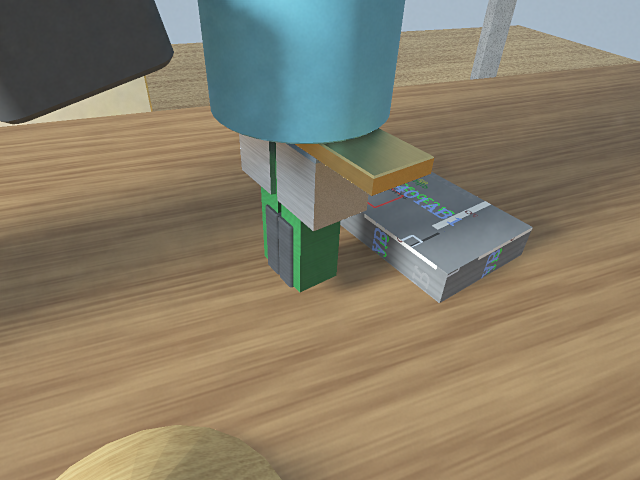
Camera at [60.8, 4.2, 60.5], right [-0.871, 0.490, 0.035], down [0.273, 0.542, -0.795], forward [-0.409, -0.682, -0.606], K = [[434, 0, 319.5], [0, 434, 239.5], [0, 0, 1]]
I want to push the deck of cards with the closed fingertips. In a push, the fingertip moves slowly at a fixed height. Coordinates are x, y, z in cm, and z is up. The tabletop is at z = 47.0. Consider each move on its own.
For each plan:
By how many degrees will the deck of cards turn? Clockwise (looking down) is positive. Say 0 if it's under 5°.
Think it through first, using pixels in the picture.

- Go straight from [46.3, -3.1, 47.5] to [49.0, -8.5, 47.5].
Center of mass: [420, 218]
Path: [517, 295] to [393, 244]
Looking along the push, its line passes 2.4 cm left of the center of mass.
Pushing on the left turns it clockwise.
Answer: 23

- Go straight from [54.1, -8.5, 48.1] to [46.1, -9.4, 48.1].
Center of mass: [420, 218]
Path: [299, 266] to [428, 211]
The line of the push goes through the center of mass.
That leaves almost no lever to turn it.
Answer: 0
